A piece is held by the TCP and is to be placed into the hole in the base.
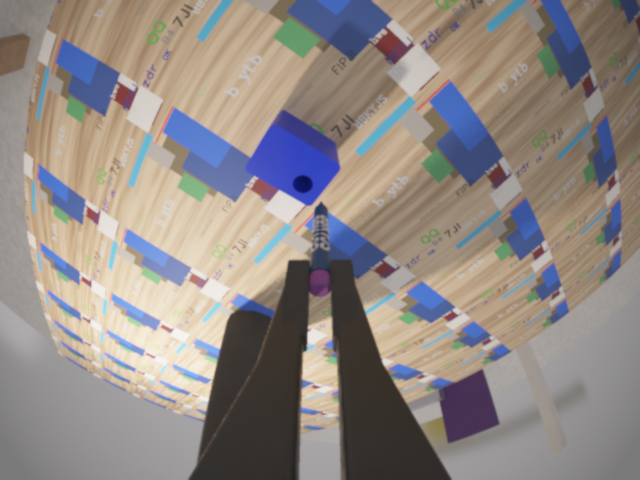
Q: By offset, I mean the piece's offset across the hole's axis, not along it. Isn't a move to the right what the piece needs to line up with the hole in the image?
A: No

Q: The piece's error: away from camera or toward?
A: Away from the camera.

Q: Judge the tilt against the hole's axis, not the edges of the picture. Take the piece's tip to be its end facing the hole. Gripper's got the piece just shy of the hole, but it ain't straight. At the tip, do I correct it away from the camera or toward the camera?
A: Toward
